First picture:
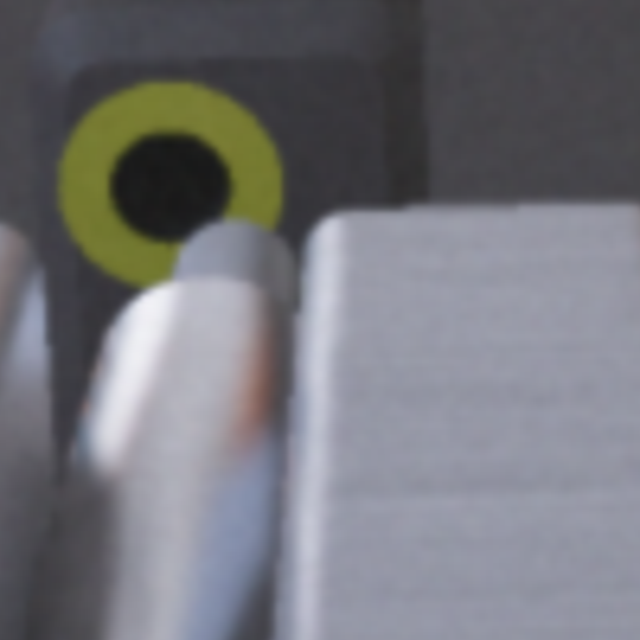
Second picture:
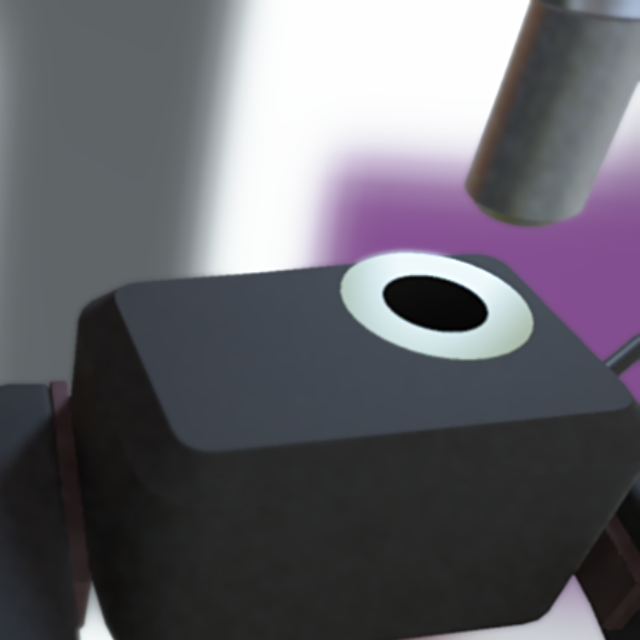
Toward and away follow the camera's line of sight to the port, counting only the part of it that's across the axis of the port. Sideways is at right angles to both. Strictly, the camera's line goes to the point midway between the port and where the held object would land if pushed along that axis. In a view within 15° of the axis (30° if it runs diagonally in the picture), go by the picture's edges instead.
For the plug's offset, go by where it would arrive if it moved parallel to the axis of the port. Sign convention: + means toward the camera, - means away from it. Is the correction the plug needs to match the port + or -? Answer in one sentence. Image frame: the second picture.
The correction is -.
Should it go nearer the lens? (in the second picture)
No
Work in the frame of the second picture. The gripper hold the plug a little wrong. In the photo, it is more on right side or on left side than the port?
Right side
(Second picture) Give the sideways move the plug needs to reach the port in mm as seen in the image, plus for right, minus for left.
-2 mm
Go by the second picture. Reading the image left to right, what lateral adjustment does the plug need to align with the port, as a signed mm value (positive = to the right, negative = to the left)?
-2 mm
